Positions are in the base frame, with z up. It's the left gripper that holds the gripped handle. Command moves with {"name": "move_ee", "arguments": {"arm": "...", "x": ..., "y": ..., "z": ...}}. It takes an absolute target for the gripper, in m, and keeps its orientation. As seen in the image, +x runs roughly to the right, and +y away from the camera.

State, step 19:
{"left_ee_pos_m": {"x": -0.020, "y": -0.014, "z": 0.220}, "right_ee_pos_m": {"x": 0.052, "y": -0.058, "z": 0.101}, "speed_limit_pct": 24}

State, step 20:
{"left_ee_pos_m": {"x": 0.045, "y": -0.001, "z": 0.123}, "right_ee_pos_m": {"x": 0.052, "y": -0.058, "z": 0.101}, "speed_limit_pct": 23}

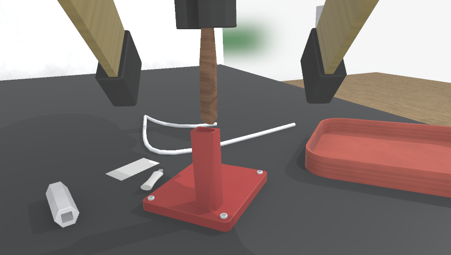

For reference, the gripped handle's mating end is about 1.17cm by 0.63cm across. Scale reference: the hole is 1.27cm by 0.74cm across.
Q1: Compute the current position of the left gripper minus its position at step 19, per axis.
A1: {"x": 0.065, "y": 0.013, "z": -0.097}
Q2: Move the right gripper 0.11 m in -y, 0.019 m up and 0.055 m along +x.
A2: {"name": "move_ee", "arguments": {"arm": "right", "x": 0.107, "y": -0.168, "z": 0.120}}
